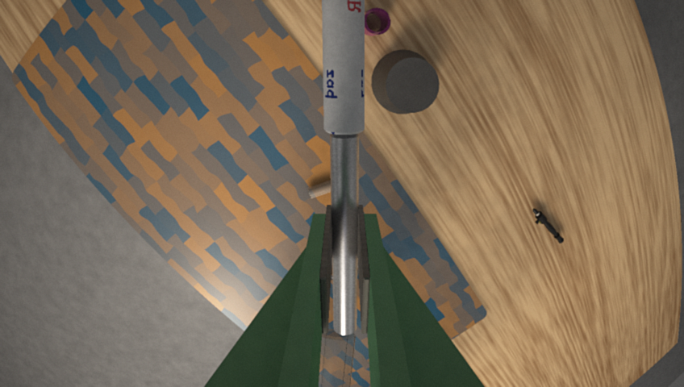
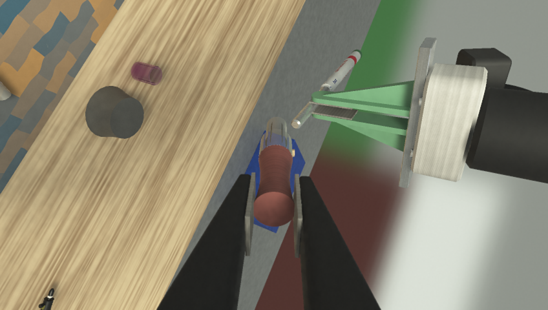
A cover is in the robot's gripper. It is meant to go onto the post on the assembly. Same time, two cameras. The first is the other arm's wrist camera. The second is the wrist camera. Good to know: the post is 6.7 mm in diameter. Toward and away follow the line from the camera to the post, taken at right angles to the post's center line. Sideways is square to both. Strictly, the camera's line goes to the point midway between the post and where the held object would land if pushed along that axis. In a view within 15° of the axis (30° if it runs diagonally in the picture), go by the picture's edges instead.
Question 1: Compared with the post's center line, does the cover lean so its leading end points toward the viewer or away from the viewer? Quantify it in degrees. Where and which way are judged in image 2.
away, 21.1 degrees
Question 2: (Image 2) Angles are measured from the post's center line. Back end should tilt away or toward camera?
away
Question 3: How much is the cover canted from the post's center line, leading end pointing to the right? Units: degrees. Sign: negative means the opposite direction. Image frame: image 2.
-15.9
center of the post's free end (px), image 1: (345, 330)
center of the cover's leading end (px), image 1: (337, 333)
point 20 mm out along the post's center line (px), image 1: (345, 374)
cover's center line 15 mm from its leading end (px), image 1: (333, 375)
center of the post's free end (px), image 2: (295, 124)
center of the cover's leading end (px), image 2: (276, 125)
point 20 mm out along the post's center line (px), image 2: (281, 140)
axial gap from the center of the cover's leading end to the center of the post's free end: 9.0 mm
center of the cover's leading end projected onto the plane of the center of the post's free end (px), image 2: (283, 119)
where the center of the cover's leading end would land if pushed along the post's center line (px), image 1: (336, 312)
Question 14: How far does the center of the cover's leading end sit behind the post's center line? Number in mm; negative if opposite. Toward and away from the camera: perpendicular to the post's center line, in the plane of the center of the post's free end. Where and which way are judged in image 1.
+8.3
